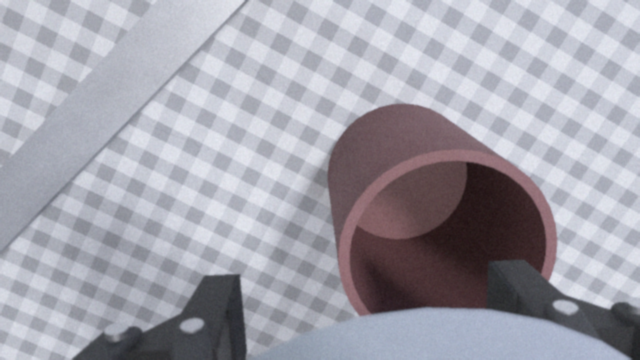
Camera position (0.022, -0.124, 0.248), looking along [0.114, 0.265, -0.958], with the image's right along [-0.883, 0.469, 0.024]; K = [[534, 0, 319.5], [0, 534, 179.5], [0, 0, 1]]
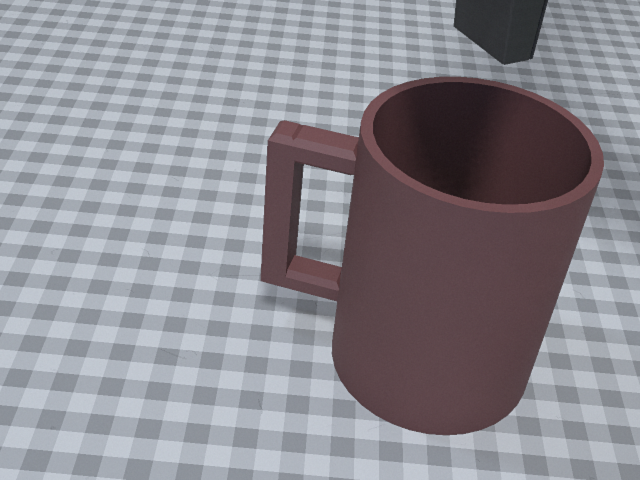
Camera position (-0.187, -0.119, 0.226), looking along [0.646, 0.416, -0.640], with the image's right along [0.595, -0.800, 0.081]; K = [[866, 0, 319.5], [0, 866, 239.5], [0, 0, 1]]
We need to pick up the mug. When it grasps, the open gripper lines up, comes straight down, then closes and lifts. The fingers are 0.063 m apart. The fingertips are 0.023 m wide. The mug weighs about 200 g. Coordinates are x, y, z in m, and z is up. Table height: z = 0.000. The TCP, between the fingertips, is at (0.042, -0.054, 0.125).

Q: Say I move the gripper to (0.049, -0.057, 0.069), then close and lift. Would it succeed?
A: Yes

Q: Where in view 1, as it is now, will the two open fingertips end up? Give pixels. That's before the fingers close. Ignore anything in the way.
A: (241, 231) and (416, 222)

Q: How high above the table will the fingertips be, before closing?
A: 0.069 m
